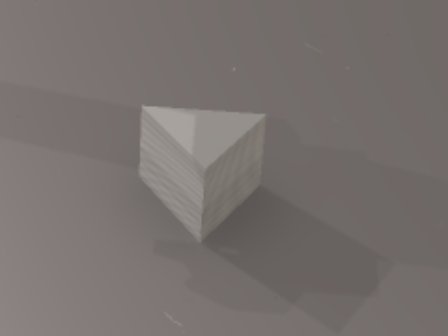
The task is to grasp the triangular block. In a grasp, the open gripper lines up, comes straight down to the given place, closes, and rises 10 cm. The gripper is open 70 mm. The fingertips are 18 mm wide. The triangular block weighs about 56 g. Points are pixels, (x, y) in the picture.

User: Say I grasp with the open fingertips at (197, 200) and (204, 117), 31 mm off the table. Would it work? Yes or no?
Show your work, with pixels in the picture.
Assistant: Way in: clear.
The fingers overlap it by 10 mm from their tips.
Width at the pads: 49 mm
Once gripped, the pads press on it head-on.
Weight: about 56 g
Center of mass: (201, 165), 8 mm horizontally from the middle of where it's gripped
The pads can hold that.
Answer: Yes
